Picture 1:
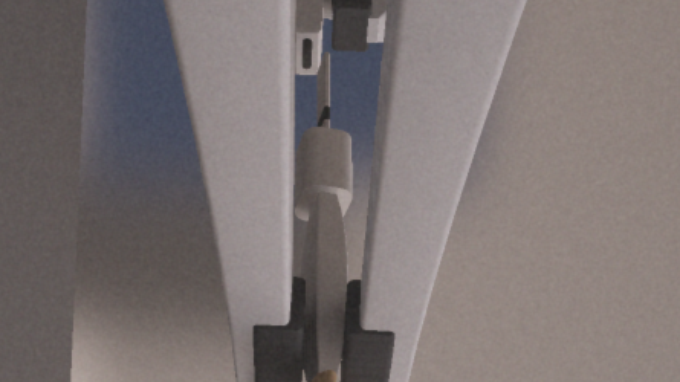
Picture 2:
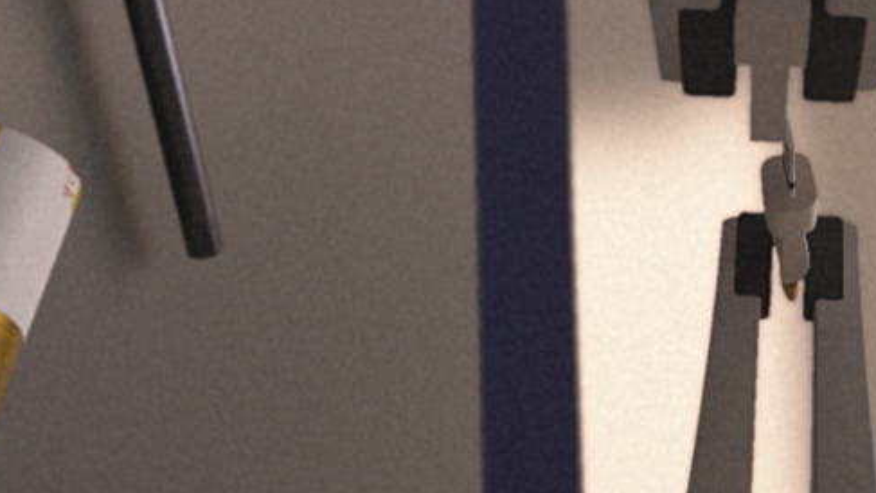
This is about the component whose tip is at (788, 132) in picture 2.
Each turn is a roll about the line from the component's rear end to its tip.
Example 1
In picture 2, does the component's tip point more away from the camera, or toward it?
toward

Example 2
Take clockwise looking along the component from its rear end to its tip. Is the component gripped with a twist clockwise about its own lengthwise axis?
yes

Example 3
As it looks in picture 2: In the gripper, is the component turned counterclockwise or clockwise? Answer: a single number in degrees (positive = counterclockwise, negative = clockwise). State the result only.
14

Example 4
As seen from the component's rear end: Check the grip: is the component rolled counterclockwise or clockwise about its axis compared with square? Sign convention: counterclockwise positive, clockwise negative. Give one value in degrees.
-14
